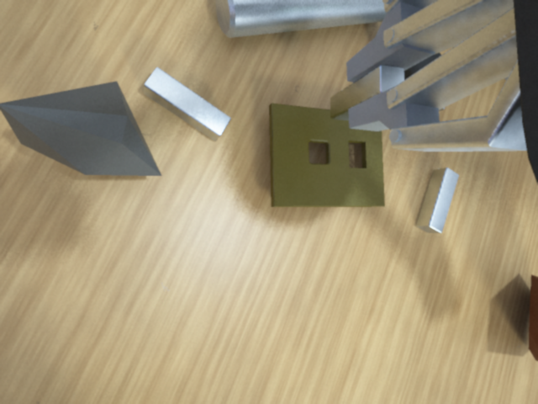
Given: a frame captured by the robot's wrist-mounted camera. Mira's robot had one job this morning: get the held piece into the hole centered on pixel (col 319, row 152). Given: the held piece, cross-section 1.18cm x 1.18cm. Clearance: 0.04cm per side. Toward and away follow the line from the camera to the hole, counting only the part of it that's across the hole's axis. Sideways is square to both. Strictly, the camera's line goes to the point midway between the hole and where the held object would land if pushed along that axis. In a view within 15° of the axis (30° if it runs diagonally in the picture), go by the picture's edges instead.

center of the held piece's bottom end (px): (340, 108)
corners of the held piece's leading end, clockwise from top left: (329, 96), (349, 98), (350, 120), (330, 119)
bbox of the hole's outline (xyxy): [308, 140, 329, 164]
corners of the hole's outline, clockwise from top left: (308, 140), (329, 141), (329, 164), (309, 163)
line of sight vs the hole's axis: 31°
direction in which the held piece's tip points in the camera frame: [-0.31, 0.01, 0.95]
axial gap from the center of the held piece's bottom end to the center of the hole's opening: 14.3 mm
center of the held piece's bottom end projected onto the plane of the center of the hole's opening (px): (326, 117)

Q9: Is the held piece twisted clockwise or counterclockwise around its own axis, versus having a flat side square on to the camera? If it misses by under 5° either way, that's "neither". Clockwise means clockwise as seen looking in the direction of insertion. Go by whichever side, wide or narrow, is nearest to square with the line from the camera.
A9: clockwise

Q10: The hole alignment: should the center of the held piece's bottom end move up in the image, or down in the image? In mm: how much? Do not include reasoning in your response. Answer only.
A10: down, 15.7 mm

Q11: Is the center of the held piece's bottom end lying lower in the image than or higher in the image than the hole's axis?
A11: higher

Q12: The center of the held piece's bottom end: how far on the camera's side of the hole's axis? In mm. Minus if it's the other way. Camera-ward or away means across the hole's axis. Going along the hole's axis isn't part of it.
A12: -13.6

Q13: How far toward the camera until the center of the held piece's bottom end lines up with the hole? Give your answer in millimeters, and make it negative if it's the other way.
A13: +13.6

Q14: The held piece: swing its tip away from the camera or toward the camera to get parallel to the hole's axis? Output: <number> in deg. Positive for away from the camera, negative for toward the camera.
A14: -3

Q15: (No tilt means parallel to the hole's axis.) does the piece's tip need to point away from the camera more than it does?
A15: no

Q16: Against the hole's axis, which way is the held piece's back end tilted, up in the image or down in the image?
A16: down

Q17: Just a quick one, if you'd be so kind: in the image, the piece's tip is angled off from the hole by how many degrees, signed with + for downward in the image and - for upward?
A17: -2°

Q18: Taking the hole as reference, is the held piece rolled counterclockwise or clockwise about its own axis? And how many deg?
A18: counterclockwise, 1°
